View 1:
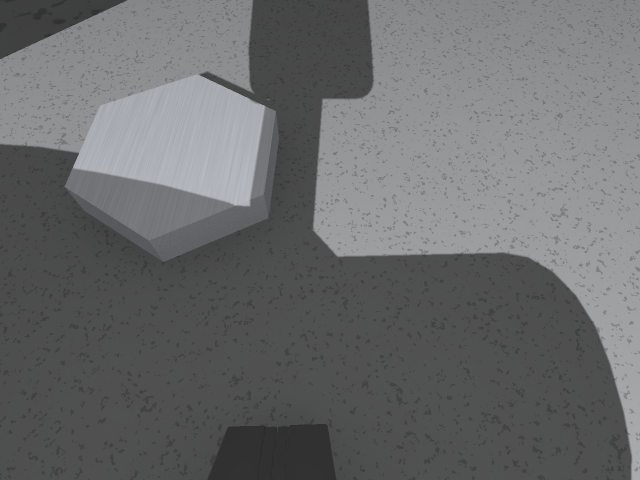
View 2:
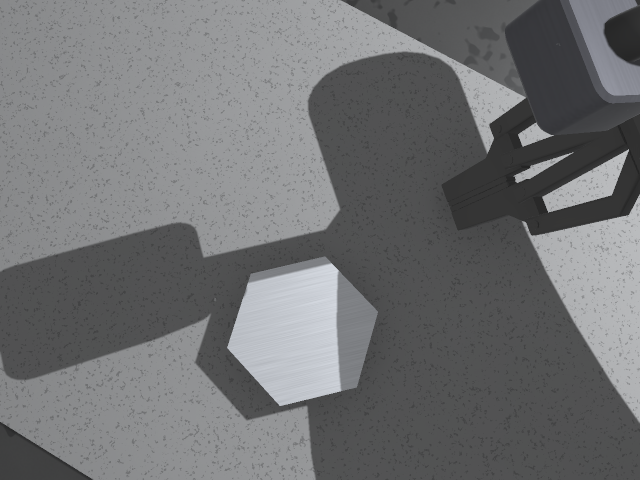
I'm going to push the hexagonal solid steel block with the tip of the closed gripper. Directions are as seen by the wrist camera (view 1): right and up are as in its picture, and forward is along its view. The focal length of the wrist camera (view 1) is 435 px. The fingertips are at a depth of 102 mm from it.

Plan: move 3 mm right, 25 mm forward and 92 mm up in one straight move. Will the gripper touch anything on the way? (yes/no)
no
